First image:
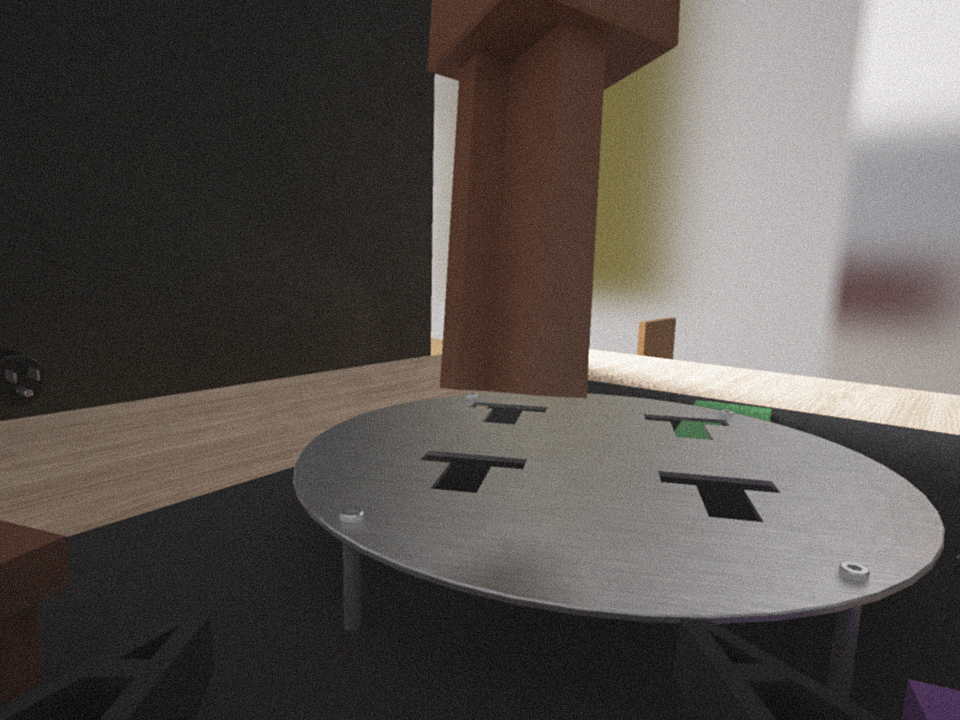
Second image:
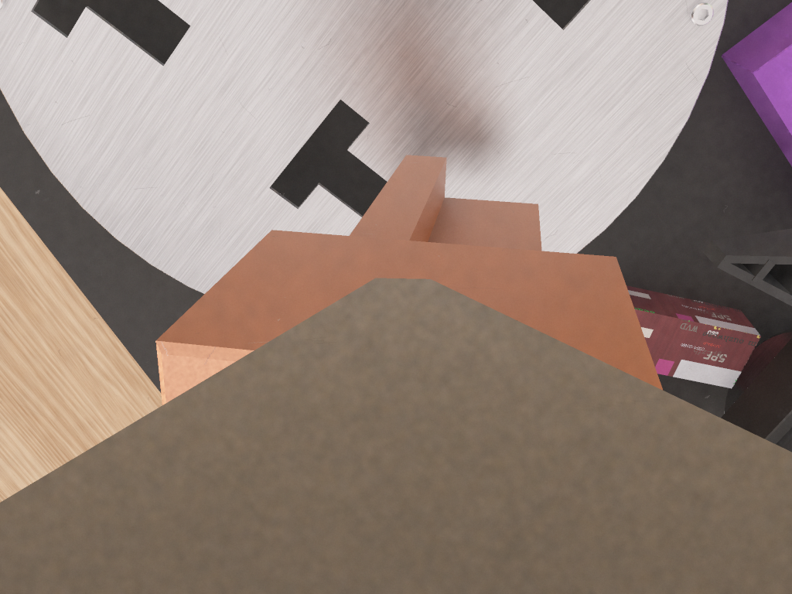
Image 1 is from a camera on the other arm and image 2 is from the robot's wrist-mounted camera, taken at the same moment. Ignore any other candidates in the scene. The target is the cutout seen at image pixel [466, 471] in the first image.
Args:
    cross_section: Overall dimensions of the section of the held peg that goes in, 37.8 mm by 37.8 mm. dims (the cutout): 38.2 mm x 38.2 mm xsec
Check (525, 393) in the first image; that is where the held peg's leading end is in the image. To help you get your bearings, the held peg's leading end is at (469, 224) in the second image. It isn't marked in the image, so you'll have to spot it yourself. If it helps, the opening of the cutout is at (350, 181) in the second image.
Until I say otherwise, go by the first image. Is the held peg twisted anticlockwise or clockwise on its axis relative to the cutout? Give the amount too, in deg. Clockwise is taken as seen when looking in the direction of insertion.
anticlockwise, 39°
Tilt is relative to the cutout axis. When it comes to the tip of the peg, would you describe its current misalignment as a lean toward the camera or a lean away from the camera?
Toward
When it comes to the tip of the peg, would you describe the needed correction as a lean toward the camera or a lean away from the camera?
Away
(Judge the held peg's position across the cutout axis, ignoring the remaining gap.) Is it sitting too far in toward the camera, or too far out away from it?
Too far in toward the camera
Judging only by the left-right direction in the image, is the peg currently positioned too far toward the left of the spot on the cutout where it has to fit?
No
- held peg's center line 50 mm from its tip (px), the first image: (535, 223)
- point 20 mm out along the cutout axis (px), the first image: (467, 415)
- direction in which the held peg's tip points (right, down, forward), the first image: [-0.06, 1.00, -0.03]
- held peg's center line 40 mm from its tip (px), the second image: (458, 272)
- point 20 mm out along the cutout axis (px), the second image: (347, 204)
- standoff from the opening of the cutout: 35.2 mm
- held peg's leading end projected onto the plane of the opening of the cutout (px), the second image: (459, 181)
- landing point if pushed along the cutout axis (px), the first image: (521, 508)
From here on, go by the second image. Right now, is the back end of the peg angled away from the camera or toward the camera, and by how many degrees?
Toward the camera, 7 degrees
